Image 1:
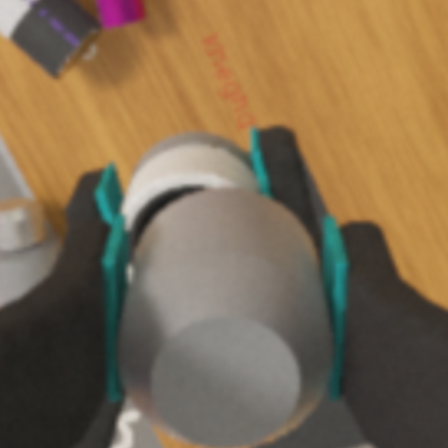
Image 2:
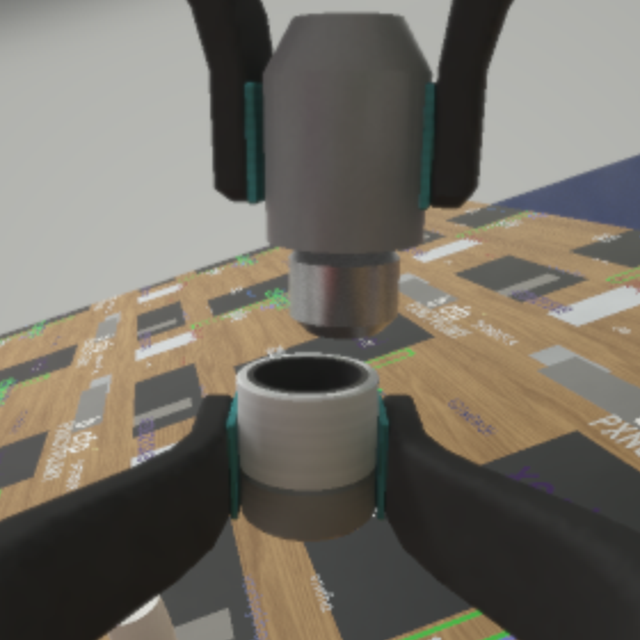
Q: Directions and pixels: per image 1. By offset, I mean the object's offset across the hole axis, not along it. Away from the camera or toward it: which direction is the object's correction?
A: Away from the camera.
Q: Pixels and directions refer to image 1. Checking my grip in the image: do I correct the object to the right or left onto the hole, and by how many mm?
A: Left, 4.6 mm
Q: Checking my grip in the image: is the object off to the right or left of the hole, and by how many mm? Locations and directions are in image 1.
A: Right, 4.6 mm
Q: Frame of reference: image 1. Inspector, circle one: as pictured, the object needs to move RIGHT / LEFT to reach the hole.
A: Left
